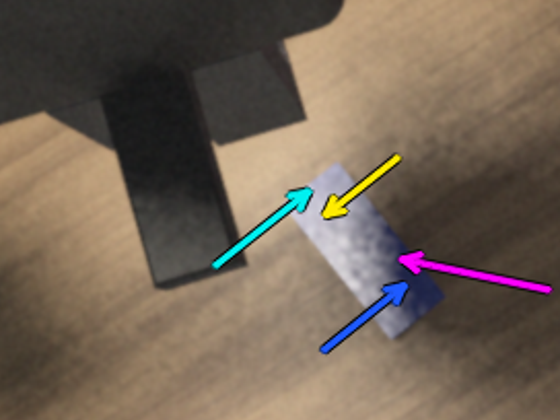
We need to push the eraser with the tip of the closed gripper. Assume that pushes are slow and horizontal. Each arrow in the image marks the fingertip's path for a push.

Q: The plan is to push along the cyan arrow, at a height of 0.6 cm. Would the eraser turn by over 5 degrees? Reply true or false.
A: true

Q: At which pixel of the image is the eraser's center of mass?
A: (365, 251)

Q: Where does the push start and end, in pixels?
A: From (215, 265) to (308, 192)
